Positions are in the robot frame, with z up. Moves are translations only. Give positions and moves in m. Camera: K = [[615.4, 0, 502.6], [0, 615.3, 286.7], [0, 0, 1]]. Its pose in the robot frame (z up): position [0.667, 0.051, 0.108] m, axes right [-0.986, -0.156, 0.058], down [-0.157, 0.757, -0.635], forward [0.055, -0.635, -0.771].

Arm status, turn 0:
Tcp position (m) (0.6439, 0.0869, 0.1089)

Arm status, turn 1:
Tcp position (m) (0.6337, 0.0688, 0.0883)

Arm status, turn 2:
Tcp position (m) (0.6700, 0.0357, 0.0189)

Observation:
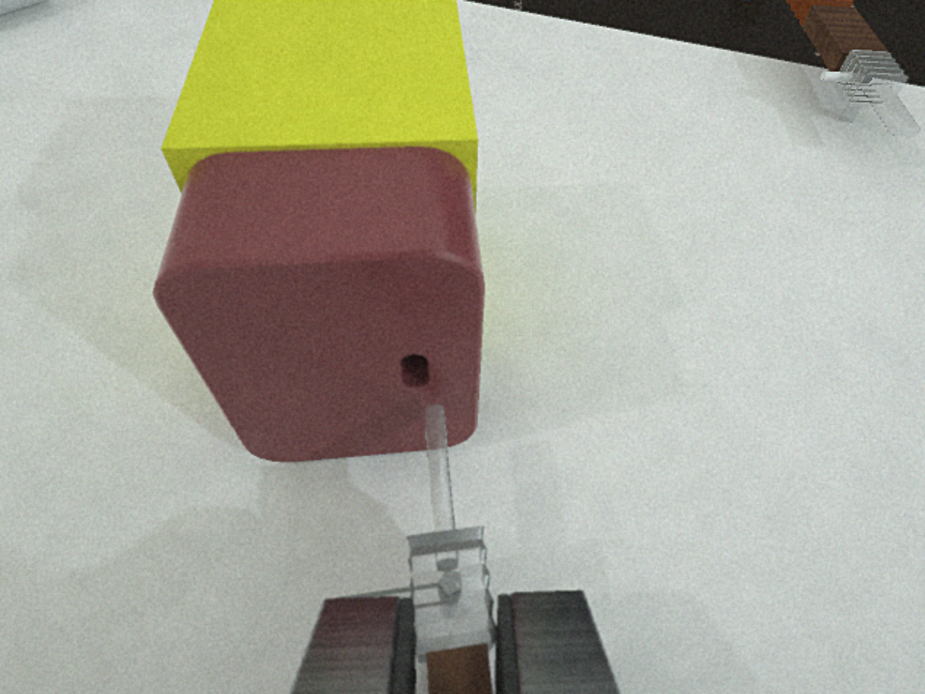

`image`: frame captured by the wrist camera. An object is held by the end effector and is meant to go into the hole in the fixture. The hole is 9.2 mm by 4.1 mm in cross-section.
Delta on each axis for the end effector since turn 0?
(0.0261, -0.0512, -0.0900)
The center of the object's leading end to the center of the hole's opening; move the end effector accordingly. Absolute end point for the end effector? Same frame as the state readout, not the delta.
(0.6731, 0.0335, 0.0273)
